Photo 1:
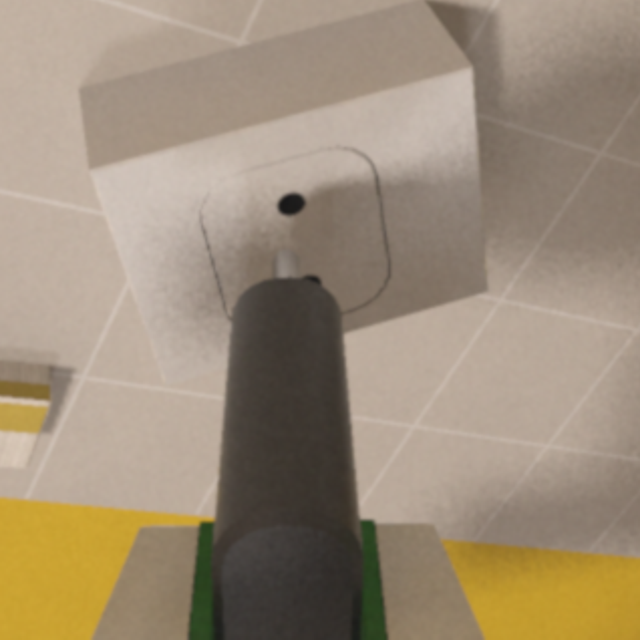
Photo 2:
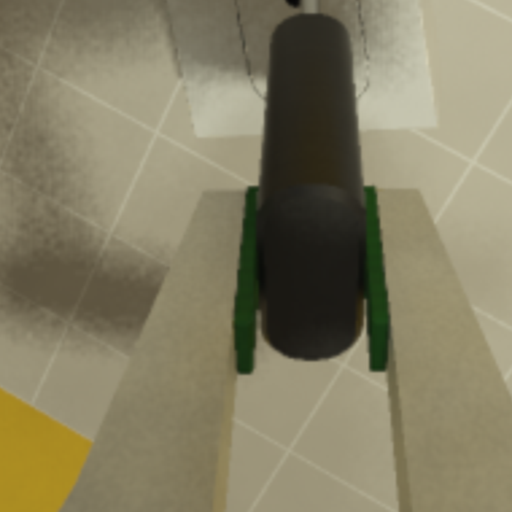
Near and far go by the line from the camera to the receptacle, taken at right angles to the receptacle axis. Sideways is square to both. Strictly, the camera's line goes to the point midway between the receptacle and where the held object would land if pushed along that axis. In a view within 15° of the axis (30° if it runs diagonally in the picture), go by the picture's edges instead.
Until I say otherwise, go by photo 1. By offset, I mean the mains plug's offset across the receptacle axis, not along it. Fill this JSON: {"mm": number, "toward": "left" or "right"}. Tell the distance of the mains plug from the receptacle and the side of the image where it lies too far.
{"mm": 5.6, "toward": "left"}

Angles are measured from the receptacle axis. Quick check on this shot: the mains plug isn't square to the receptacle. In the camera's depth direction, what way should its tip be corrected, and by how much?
Toward the camera, 13°

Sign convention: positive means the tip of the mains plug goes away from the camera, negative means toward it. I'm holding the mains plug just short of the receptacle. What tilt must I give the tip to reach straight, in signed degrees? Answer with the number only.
-13

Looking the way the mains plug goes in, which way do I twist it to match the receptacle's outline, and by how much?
Counterclockwise, 11°

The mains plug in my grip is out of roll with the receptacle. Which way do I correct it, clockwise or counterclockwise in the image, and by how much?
Counterclockwise, by 11°.

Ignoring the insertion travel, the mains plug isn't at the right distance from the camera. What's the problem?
It's too far from the camera.

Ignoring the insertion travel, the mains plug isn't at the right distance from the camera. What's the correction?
Bring it closer to the camera.

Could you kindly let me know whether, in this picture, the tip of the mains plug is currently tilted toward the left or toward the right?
The tip is tilted toward the right.

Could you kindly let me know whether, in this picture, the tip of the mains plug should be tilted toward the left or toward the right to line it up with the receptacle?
The tip should be tilted toward the left.

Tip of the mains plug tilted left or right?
Right
